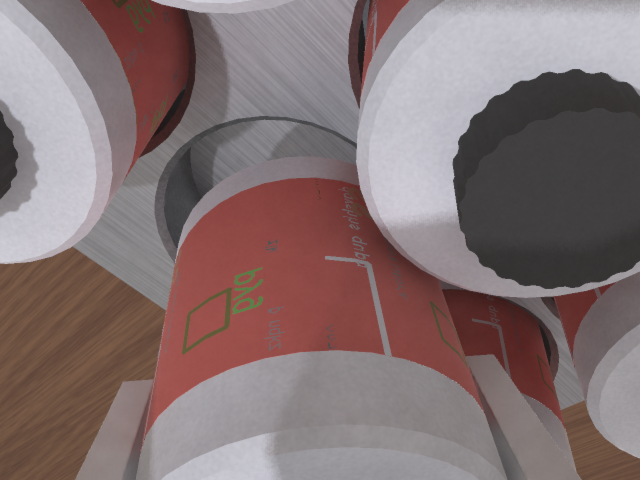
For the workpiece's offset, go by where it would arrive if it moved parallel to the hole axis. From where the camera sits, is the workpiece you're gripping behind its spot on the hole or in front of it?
In front

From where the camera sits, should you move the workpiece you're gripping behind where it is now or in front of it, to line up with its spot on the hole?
Behind

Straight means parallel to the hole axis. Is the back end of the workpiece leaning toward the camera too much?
Yes

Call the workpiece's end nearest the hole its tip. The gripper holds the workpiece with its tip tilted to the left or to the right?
The tip is tilted to the left.

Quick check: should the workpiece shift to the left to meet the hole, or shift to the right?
It should shift to the left.

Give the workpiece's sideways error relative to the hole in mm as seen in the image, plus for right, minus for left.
+7.0 mm

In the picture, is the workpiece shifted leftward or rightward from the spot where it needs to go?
It's shifted rightward.
